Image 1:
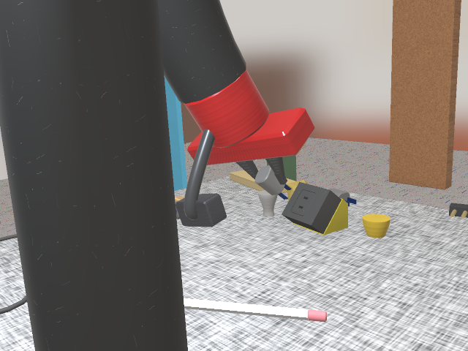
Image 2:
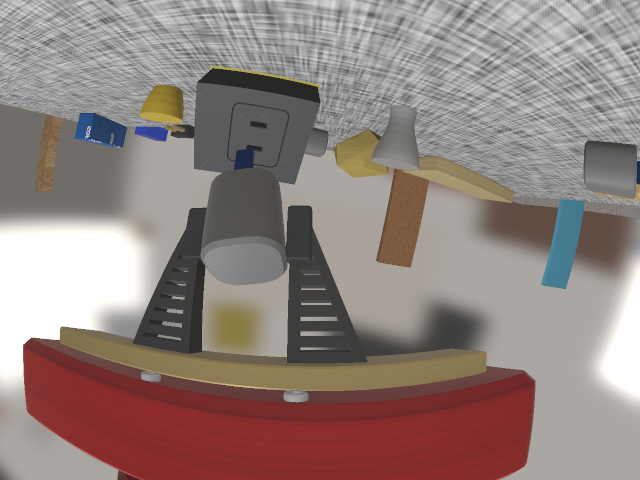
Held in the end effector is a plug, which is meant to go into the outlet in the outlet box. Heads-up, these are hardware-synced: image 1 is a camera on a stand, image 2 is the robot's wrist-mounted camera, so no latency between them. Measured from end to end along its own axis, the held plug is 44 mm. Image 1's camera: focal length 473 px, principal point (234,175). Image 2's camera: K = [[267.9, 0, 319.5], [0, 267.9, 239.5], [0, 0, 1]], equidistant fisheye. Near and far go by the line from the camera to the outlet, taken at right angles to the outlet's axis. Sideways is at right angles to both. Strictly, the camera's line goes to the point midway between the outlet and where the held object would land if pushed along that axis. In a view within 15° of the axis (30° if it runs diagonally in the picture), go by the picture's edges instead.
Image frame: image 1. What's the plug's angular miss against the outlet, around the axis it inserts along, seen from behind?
17 degrees counterclockwise

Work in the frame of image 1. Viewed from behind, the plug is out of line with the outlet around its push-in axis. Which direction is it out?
Counterclockwise

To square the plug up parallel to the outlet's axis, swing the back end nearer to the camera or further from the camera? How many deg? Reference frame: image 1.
nearer, 7°

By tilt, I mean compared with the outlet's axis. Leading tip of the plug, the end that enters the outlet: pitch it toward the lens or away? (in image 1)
Away

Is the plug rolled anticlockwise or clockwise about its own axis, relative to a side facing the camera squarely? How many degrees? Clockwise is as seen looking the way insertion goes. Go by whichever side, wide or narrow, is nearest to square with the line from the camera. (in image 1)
Hard to tell from this view: probably between 23° anticlockwise and 52° anticlockwise. A closer look or another angle would help.
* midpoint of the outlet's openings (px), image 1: (303,202)
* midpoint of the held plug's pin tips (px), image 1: (288,194)
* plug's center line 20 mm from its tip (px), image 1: (276,185)
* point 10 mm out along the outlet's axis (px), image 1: (298,198)
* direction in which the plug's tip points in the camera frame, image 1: [0.71, 0.54, 0.45]
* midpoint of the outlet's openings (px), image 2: (256,136)
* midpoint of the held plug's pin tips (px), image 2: (248,163)
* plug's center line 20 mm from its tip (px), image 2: (246,202)
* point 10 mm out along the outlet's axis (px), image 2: (253,147)
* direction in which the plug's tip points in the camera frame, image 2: [-0.15, -0.81, 0.57]
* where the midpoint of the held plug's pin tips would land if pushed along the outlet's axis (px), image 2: (257,130)
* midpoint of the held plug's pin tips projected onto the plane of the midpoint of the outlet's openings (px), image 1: (301,204)

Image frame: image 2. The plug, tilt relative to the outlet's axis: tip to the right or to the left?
left

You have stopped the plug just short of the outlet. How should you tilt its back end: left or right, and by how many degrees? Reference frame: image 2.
Left, 6°
